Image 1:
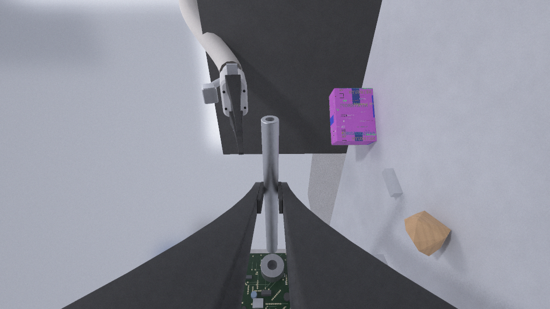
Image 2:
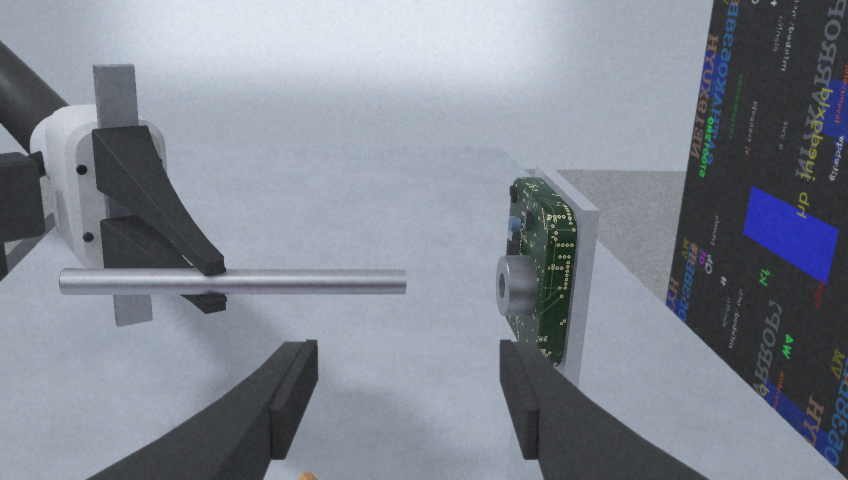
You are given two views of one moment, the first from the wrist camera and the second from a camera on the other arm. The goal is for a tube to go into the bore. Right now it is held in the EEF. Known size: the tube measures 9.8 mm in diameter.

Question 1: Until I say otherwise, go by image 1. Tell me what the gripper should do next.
Shift the tube 3.9 mm away from the camera. Then push it straight in.
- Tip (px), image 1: (271, 248)
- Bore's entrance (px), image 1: (272, 264)
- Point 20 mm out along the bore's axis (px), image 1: (272, 254)
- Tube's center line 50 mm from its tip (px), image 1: (271, 211)
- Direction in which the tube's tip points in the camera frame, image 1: [0.00, 0.81, 0.59]
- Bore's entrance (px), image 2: (501, 285)
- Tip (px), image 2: (405, 281)
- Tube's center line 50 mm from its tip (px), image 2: (274, 281)
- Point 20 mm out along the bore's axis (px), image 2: (451, 285)
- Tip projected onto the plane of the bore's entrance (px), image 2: (499, 281)
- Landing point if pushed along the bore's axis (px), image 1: (272, 268)
